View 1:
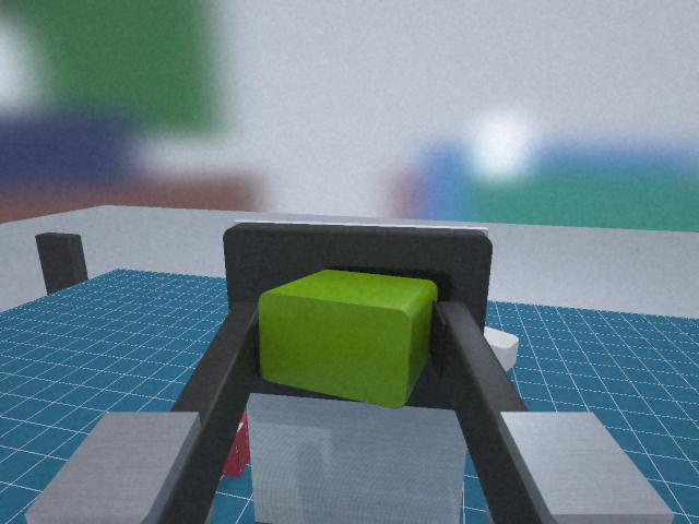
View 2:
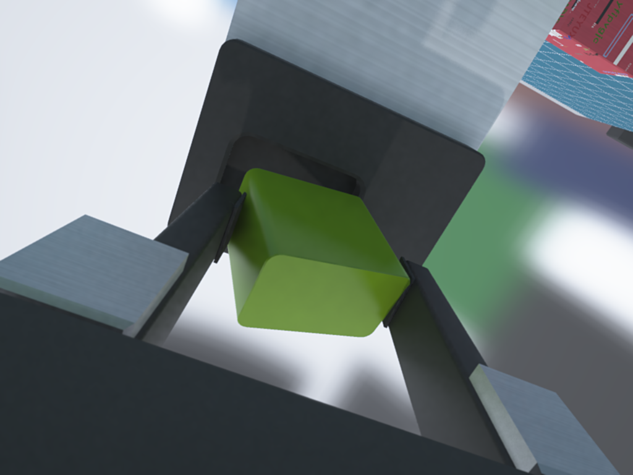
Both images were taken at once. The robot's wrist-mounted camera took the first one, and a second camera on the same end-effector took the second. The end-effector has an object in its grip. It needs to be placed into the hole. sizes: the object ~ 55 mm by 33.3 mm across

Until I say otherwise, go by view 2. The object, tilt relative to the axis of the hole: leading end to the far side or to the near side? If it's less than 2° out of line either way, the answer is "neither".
Near side
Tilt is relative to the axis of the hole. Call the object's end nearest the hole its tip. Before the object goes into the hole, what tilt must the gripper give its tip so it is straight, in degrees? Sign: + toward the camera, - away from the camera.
-13°
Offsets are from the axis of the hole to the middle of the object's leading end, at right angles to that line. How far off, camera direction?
5 mm too far from the camera.
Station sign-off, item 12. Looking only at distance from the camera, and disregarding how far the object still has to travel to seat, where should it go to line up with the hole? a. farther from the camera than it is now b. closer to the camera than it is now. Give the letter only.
b
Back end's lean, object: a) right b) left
a
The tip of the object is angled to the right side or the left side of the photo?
It is angled to the left side.
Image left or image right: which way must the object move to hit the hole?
Image left
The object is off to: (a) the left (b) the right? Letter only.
b
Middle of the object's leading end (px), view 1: (374, 310)
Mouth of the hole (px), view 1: (384, 311)
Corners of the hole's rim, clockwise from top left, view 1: (321, 269), (453, 275), (447, 352), (322, 343)
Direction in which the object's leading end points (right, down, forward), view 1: [0.36, -0.14, 0.92]
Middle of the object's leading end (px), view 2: (295, 214)
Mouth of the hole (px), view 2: (288, 197)
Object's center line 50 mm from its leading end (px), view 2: (326, 299)
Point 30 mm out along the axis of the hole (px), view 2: (290, 227)
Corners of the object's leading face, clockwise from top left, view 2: (248, 164), (365, 198), (332, 253), (222, 231)
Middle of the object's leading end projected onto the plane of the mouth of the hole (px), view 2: (294, 207)
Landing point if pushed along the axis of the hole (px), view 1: (375, 304)
